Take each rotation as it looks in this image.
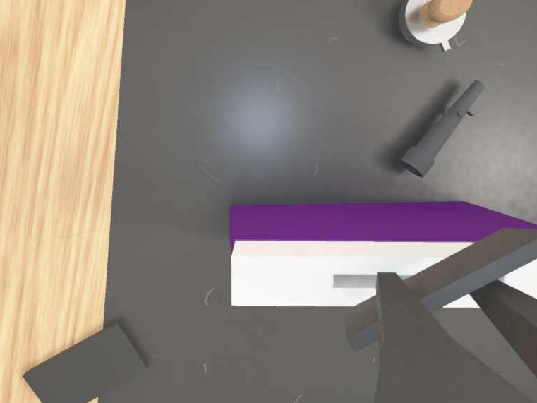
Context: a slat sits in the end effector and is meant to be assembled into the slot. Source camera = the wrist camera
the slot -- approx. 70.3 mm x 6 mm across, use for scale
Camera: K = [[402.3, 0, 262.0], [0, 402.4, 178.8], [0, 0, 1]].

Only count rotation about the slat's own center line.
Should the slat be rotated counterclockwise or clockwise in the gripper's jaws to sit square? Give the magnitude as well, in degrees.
clockwise, 30 degrees
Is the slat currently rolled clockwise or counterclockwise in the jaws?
counterclockwise
